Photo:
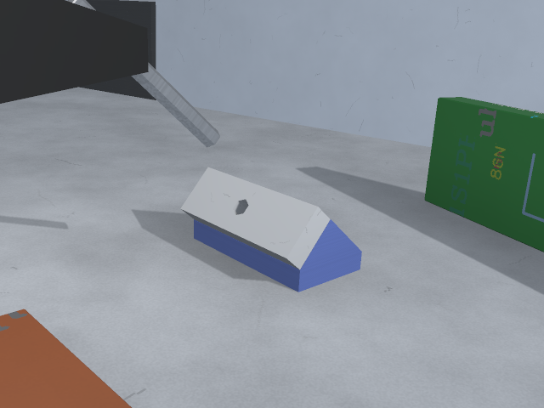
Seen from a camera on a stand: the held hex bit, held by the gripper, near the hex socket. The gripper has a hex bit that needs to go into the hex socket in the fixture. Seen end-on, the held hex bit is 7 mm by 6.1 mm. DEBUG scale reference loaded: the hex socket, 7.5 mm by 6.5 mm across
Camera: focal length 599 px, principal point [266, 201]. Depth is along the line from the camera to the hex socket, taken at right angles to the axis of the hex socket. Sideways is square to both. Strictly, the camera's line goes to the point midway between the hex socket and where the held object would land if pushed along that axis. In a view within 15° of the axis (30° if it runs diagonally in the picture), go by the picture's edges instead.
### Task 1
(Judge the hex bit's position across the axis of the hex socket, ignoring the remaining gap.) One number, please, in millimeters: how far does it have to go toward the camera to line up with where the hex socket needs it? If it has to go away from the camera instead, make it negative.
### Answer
-5 mm

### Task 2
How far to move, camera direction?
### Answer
5 mm away from the camera.

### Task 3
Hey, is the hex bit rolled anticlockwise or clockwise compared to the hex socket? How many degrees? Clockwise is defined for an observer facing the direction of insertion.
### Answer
Anticlockwise, 2°

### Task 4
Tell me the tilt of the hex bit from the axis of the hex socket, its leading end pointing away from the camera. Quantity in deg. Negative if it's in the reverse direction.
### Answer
-6

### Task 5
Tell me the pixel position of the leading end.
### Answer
[213, 140]

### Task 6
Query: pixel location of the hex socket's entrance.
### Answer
[240, 207]

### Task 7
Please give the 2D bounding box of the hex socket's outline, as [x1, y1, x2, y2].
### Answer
[233, 199, 248, 215]

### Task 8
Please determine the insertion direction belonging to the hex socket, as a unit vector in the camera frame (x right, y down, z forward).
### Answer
[0.53, 0.50, 0.68]

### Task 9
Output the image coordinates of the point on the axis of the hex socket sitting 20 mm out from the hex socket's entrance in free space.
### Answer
[209, 180]

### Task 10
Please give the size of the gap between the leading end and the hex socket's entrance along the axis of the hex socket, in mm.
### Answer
35 mm

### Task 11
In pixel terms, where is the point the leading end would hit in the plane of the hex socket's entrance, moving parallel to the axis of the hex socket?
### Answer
[267, 191]

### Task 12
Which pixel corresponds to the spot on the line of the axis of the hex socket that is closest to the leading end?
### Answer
[184, 158]
